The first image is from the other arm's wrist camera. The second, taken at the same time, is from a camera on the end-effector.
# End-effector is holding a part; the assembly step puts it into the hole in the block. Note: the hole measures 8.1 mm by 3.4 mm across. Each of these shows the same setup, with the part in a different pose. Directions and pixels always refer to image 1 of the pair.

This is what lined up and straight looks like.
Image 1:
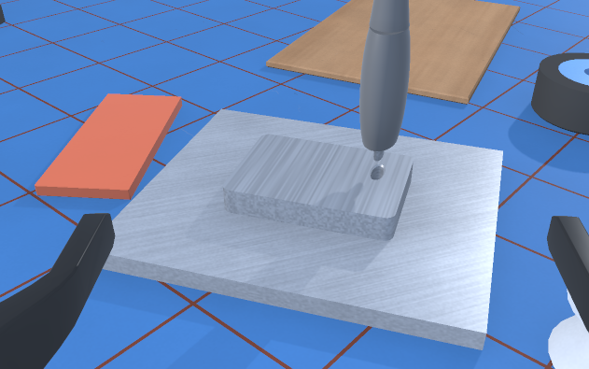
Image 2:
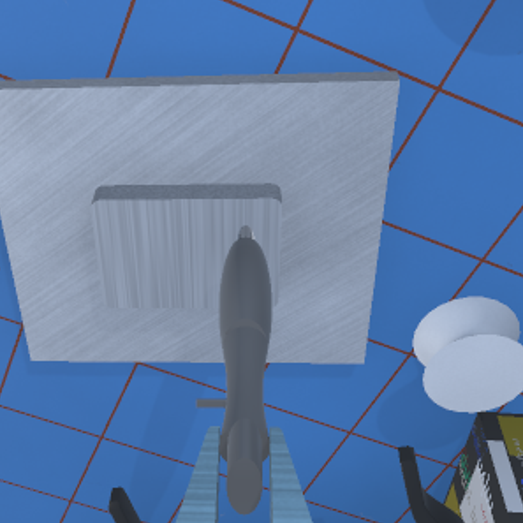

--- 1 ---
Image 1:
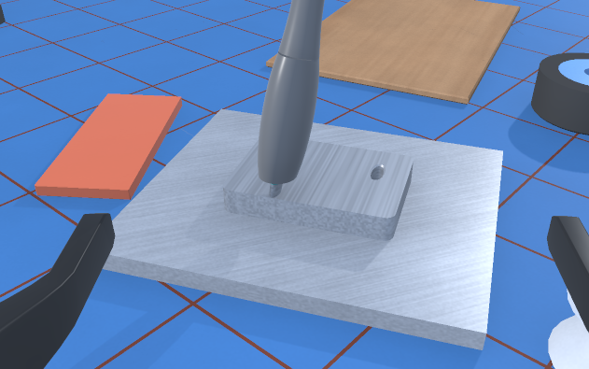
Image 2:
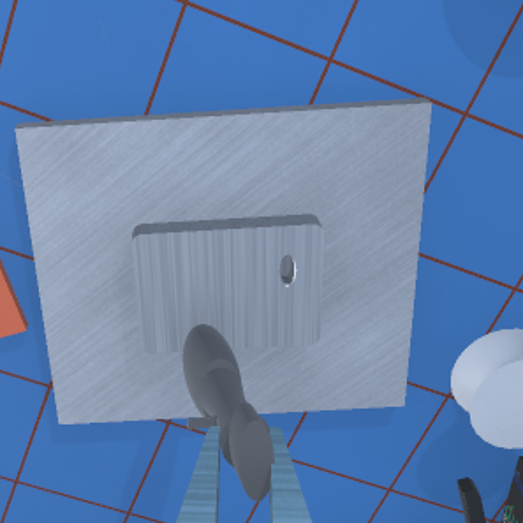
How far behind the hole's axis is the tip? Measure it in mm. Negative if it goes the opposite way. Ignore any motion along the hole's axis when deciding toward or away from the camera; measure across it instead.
-14.2
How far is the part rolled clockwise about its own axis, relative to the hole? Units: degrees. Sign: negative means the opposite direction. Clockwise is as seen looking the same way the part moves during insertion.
0.7
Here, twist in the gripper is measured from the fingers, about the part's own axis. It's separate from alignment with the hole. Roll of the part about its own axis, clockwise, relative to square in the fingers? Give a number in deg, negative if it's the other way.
-2.4
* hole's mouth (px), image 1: x=377, y=171
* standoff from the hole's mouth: 1.0 mm

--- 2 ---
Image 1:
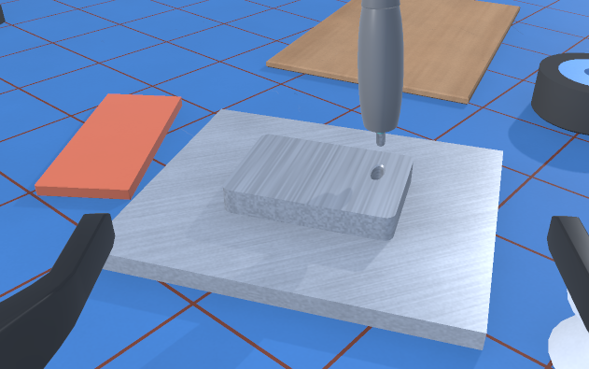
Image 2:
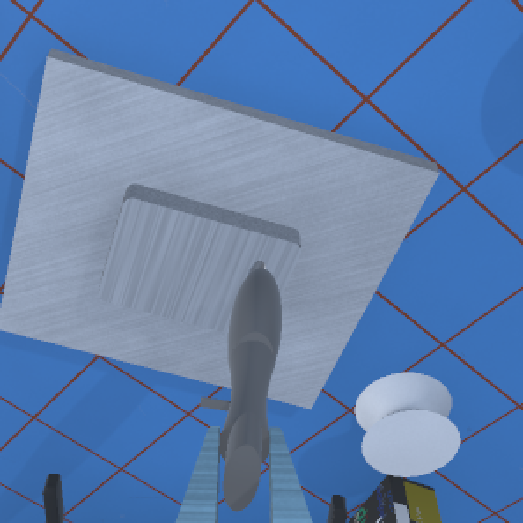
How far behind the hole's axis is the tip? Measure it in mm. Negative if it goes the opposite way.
1.8
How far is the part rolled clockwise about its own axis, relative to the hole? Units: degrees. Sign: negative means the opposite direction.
-10.7
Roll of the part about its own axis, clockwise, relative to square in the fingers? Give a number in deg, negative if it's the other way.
8.1
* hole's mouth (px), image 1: x=377, y=171
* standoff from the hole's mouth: 8.6 mm

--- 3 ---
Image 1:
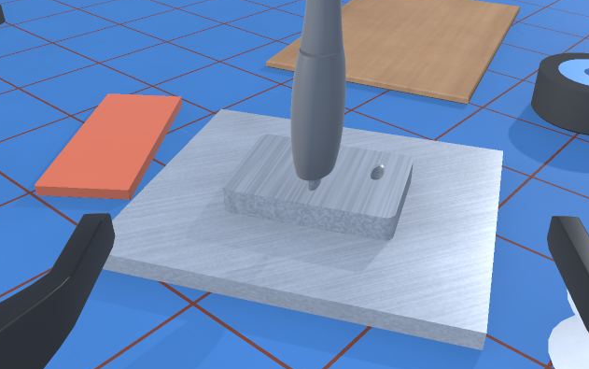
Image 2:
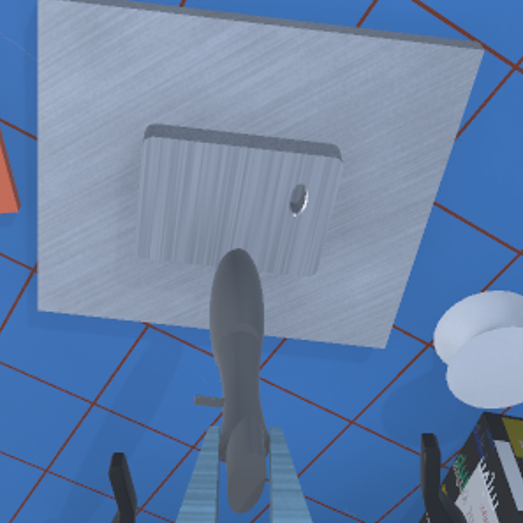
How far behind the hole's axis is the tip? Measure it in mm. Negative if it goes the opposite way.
-14.7
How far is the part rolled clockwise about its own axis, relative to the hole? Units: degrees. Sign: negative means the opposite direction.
2.2
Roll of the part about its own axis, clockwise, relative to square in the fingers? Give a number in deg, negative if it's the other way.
10.7
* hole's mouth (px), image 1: x=377, y=171
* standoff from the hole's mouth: 4.0 mm
